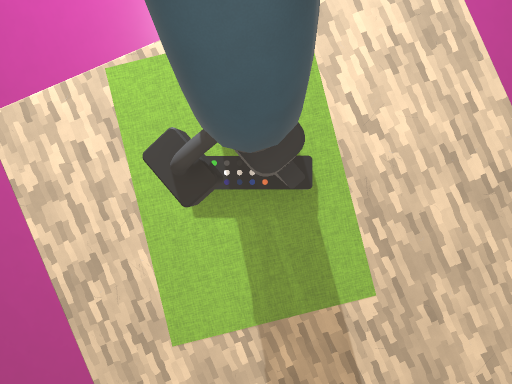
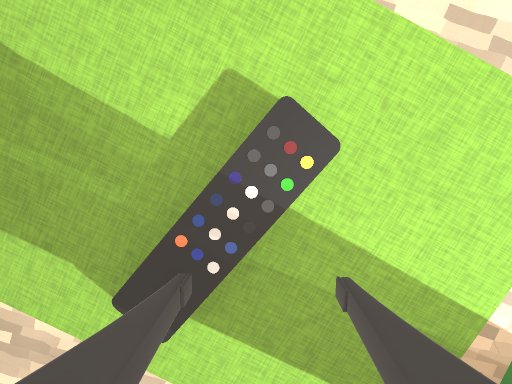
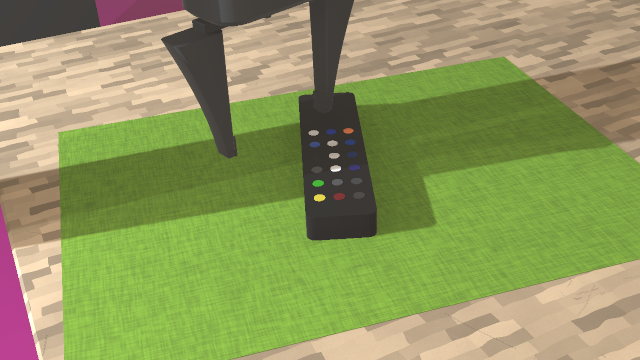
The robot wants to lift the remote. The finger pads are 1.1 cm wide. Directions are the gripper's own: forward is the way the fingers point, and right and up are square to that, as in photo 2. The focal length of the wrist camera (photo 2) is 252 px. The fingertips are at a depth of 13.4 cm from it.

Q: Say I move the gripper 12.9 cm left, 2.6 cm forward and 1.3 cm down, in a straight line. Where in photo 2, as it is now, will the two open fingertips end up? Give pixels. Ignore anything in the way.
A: [9, 277] and [122, 280]

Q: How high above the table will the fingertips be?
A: 0.3 cm

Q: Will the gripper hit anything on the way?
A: Yes.

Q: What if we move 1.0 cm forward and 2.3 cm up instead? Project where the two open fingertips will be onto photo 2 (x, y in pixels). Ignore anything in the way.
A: [196, 236] and [332, 238]

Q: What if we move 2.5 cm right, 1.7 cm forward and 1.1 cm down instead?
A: [242, 286] and [369, 289]

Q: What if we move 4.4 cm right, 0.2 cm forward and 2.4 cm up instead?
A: [275, 239] and [423, 241]

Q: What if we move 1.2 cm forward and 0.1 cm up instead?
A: [198, 271] and [329, 274]

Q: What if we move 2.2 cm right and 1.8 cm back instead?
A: [228, 302] and [395, 307]

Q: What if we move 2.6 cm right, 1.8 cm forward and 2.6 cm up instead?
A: [243, 226] and [375, 229]

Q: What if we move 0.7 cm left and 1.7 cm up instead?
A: [178, 251] and [323, 254]
